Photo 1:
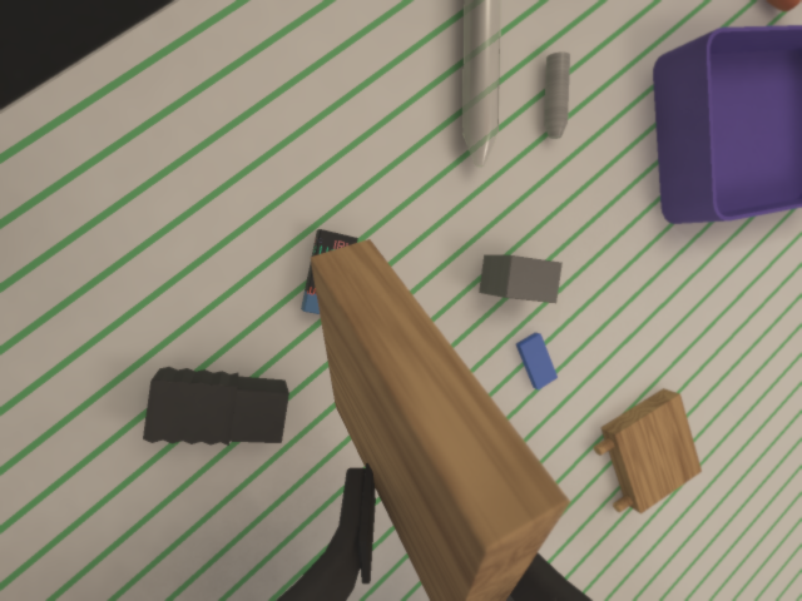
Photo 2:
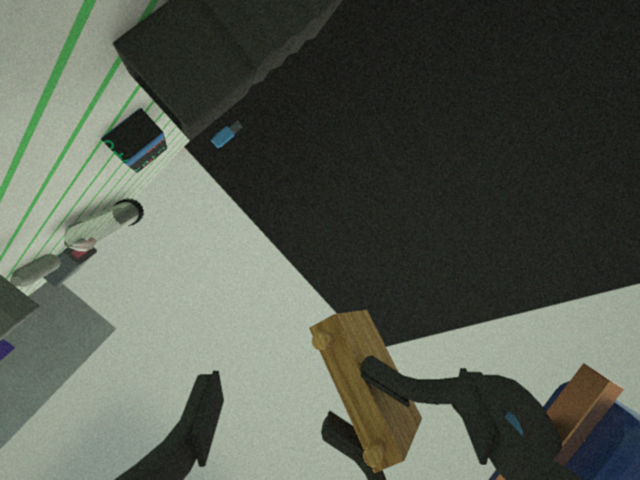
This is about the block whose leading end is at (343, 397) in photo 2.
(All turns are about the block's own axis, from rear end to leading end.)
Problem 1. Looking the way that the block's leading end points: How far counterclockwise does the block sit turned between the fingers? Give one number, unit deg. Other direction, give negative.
27
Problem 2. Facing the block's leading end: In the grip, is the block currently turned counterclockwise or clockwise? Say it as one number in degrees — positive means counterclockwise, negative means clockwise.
-27
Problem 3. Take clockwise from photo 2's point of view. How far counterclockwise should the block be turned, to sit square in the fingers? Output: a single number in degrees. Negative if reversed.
27
